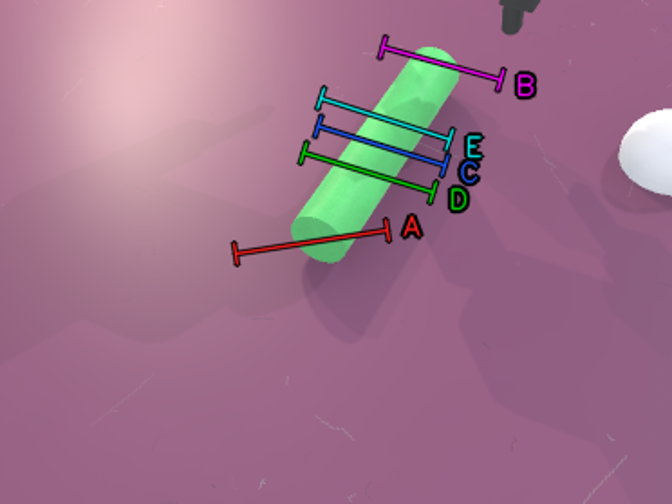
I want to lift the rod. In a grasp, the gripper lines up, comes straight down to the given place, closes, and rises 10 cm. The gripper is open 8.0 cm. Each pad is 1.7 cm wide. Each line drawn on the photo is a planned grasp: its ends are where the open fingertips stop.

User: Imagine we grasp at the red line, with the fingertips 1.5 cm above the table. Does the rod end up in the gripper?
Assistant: No
